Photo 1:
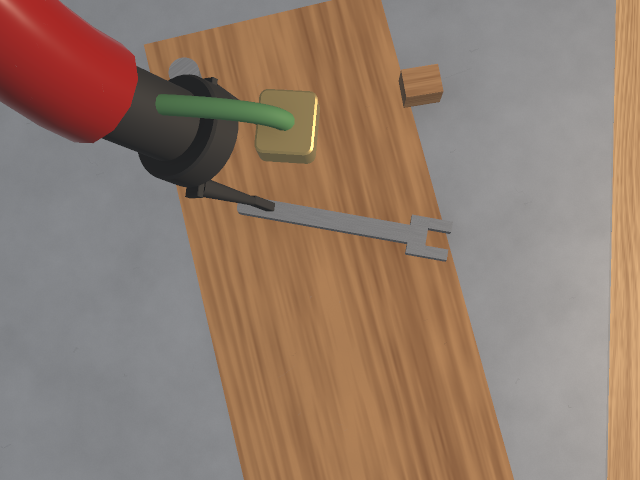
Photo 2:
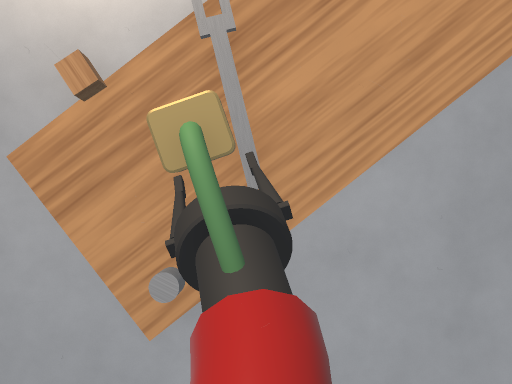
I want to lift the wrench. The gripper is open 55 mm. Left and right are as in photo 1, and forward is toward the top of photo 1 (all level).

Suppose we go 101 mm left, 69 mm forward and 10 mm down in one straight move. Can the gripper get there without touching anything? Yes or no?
No
